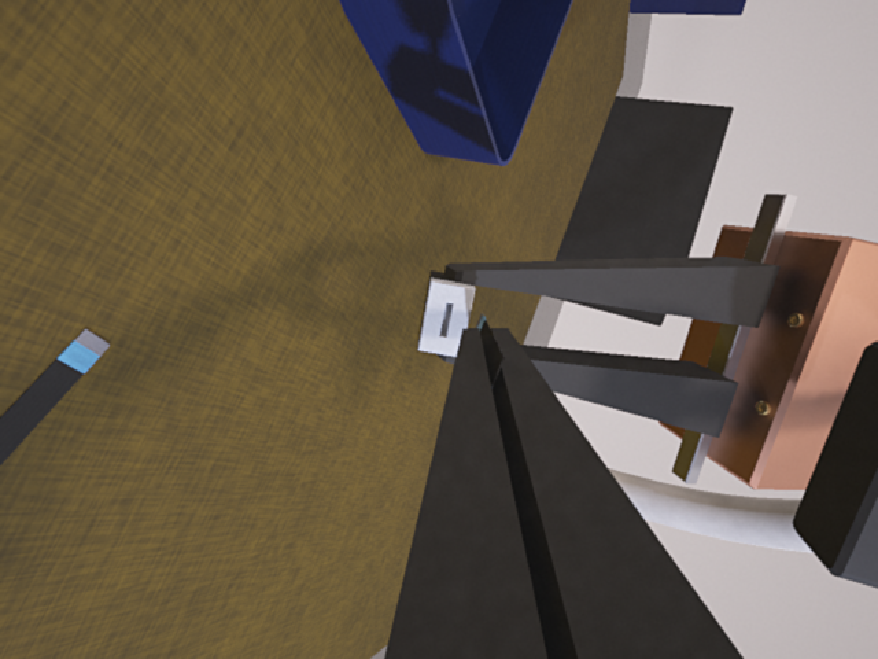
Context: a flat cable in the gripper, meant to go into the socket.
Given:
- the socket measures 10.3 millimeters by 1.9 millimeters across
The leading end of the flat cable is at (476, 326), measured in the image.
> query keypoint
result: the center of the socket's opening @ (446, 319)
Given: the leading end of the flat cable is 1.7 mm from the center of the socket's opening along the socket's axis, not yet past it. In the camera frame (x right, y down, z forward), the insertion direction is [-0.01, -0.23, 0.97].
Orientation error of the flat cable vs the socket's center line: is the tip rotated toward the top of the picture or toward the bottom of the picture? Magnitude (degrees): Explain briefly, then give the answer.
Tip at (476, 326)
30 mm back along its center line: (487, 353)
If it were straight, that would be at (489, 358)
The difference has a component of 4.6 px toward the top of the picture
At about 4.06 px/mm, that's 4.6 / 4.06 = 1.1 mm
Its rear end leans asin(1.1 / 30) = 2° that way, so its tip points toward the bottom of the picture
Answer: 2 degrees down
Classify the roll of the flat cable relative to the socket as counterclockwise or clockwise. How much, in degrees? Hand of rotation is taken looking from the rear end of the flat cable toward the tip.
10 degrees clockwise
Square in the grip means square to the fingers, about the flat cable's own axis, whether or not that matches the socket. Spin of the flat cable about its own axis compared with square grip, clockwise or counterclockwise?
Clockwise
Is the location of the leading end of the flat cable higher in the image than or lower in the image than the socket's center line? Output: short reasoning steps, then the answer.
Tip at (476, 326), socket at (446, 319)
Gap along the axis ≈ 1.7 mm
Pushed straight in, it lands at (476, 325)
Its miss has a component of 5.5 px toward the bottom of the picture
Scale that way ≈ 3.22 px/mm
Offset = 5.5 / 3.22 = 1.7 mm
Answer: Lower
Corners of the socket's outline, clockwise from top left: (446, 302), (452, 303), (446, 336), (439, 335)
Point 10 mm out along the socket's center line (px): (447, 328)
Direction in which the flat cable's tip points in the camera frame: [0.00, -0.20, 0.98]
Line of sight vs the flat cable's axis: 13 degrees
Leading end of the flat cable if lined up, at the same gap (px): (446, 321)
